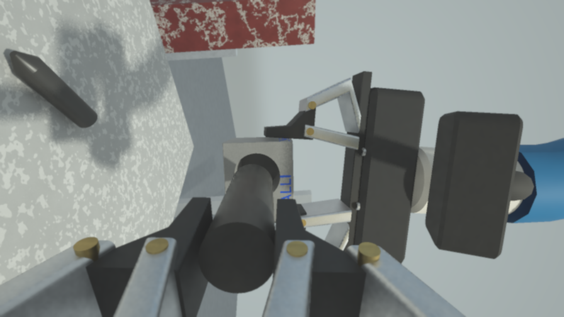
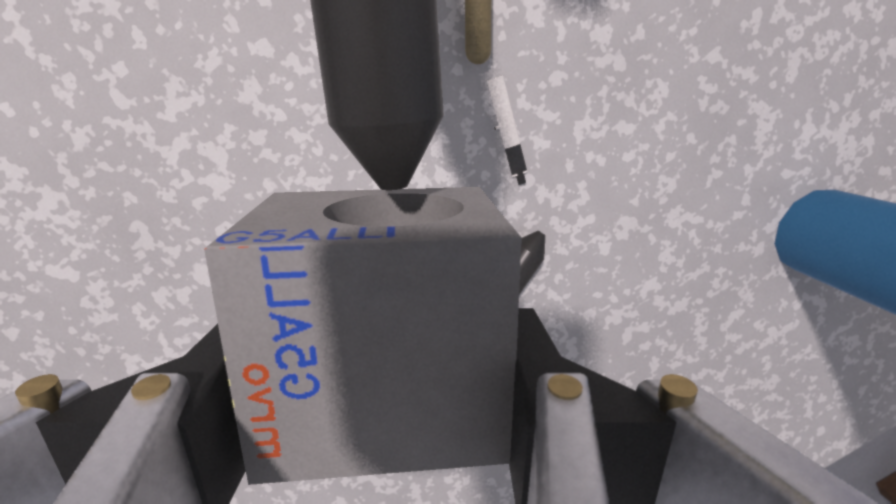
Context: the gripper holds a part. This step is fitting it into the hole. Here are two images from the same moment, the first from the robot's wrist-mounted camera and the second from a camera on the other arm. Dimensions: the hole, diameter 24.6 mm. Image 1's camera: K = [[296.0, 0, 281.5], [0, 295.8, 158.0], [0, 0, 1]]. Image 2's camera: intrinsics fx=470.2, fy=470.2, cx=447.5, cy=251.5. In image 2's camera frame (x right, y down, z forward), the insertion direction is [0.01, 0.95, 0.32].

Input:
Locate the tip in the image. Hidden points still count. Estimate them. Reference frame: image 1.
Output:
[253, 177]

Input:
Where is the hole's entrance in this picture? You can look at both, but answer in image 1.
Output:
[256, 176]

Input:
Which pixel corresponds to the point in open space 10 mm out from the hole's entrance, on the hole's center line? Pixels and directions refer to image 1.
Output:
[255, 180]

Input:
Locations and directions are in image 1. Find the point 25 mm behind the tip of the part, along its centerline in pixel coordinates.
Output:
[250, 192]

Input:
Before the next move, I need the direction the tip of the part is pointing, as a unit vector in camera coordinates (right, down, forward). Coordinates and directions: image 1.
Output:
[-0.05, -0.19, 0.98]

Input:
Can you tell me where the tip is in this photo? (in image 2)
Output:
[393, 186]

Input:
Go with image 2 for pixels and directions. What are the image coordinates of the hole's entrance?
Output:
[394, 207]

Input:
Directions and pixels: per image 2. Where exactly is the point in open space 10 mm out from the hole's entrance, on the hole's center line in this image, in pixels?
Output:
[391, 149]

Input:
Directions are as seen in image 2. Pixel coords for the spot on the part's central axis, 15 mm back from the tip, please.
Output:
[384, 98]

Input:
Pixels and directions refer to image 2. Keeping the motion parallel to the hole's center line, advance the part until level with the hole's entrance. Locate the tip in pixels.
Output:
[394, 205]

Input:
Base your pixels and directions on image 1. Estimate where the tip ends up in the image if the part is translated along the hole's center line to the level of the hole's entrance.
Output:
[253, 176]

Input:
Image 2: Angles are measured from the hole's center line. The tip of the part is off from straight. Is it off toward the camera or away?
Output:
away

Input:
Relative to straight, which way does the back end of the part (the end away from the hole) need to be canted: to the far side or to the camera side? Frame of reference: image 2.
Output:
Far side

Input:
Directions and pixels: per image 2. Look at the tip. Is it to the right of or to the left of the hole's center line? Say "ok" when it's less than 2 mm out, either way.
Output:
ok

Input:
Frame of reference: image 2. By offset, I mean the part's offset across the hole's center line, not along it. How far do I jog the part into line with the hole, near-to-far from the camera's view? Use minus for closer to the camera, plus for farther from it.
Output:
-1.4 mm

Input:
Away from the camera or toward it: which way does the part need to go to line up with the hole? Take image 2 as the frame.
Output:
toward

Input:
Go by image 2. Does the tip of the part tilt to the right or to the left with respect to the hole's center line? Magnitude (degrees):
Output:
3° right

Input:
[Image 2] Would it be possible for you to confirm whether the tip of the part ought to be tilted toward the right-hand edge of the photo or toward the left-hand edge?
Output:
It ought to be tilted toward the left-hand edge.
